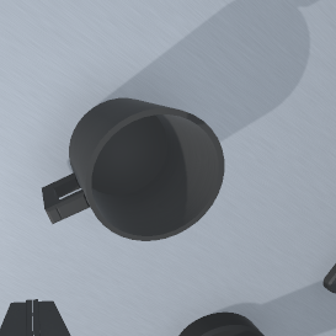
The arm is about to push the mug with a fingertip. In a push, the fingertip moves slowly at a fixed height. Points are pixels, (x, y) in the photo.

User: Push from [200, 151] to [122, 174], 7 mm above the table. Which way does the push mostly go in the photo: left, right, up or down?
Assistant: left

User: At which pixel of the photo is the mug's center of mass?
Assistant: [123, 163]

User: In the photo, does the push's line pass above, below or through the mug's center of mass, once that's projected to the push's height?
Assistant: Below it

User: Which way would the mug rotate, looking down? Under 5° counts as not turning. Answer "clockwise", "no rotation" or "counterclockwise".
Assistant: clockwise
